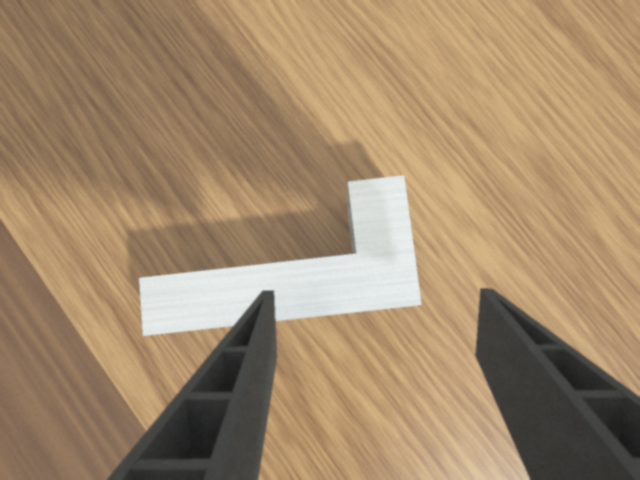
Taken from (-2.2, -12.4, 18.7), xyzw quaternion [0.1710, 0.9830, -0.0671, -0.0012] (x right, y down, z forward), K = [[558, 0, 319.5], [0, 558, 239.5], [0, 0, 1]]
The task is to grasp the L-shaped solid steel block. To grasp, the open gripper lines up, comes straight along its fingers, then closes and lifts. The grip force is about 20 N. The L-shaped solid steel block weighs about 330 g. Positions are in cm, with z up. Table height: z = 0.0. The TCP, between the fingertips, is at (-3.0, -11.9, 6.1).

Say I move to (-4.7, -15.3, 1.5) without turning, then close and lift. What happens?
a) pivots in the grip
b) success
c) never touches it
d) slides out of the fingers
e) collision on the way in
b

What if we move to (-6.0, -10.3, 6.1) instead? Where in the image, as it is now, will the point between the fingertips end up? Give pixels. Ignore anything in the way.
(528, 346)

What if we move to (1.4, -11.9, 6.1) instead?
(187, 391)

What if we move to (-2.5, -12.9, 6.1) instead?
(340, 291)
